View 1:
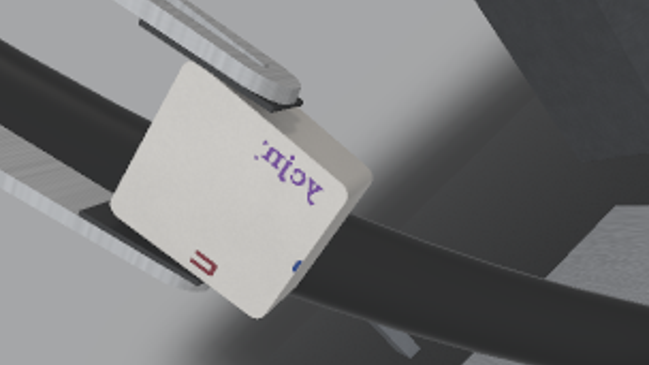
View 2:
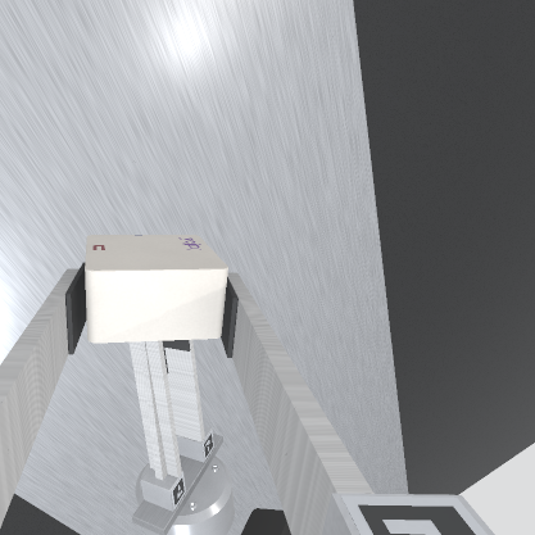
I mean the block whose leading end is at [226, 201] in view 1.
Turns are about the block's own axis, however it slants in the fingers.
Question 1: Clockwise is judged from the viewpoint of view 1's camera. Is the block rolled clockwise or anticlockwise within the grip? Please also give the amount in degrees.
8° clockwise
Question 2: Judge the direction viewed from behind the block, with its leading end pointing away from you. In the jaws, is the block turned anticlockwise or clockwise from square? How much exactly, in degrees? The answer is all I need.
8° anticlockwise
